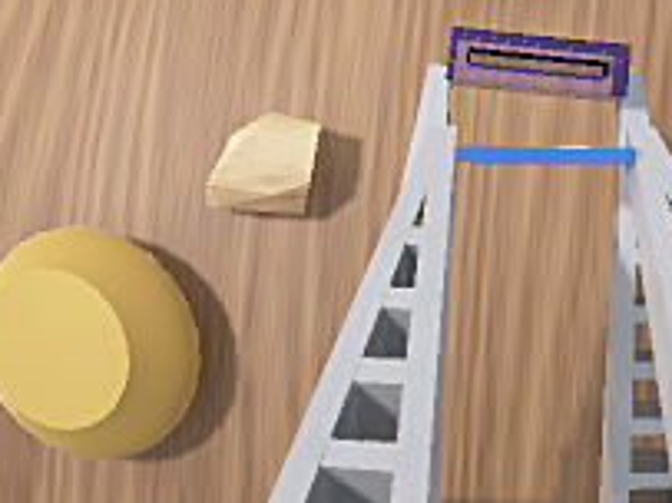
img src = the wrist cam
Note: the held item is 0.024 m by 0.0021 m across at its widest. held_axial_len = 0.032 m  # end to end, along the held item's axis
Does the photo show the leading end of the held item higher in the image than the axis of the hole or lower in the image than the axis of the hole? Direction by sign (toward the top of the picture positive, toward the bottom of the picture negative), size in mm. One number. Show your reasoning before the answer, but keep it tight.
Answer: Leading end at x=535, y=151, hole at x=539, y=62
Gap along the axis ≈ 0.2 mm
Pushed straight in, it lands at x=535, y=151
Its miss has a component of 89.6 px toward the bottom of the picture
Scale that way ≈ 5.87 px/mm
Offset = 89.6 / 5.87 = 15.3 mm
Final answer: -15.3

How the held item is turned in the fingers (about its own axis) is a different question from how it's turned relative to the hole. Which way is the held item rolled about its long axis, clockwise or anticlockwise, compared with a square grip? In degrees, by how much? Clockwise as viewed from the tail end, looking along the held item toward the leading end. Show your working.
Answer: Across its leading end, its midline runs from x=535, y=157 to x=535, y=145
Square in the fingers, that would run from x=535, y=157 to x=535, y=145
So it's rolled about 0°
Final answer: 0°

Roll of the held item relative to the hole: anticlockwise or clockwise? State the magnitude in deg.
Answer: 5° anticlockwise
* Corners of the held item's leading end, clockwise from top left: x=463, y=144, x=606, y=145, x=606, y=157, x=463, y=156
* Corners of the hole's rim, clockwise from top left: x=468, y=46, x=611, y=61, x=610, y=76, x=466, y=61
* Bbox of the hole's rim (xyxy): [466, 46, 611, 76]
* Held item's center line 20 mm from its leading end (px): x=541, y=154
